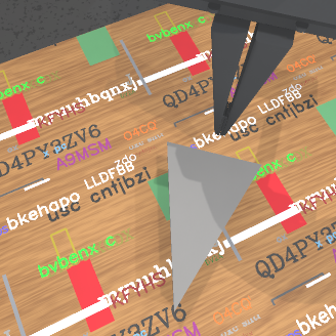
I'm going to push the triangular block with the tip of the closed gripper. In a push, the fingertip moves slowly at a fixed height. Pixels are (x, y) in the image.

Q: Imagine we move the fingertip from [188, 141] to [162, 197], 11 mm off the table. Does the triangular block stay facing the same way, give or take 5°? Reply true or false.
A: false
